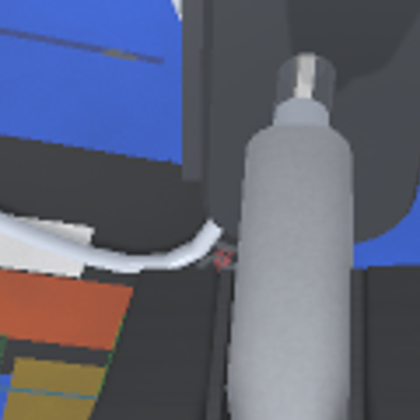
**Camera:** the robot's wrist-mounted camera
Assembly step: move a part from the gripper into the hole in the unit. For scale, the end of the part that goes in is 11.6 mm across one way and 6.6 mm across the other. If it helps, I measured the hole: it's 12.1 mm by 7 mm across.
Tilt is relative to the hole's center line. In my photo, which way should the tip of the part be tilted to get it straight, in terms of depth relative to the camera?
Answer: Toward the camera
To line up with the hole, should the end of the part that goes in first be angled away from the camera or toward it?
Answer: toward
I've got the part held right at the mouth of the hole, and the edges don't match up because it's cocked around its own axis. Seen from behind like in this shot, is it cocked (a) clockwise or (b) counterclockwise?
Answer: b
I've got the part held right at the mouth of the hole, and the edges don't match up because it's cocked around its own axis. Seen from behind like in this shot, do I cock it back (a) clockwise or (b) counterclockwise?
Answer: a
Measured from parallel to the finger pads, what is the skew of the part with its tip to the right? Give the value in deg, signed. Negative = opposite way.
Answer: 0
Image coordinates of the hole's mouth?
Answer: x=305, y=91
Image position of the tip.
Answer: x=302, y=133
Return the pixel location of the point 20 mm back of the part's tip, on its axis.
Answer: x=297, y=255
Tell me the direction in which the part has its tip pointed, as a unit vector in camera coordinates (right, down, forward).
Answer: [0.00, -0.75, 0.66]
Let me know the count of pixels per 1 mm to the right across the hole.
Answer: 8.1
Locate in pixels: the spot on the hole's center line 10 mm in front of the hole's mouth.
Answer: x=310, y=150
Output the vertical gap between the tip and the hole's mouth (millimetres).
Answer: 7.3
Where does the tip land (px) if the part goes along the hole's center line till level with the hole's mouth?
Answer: x=299, y=91
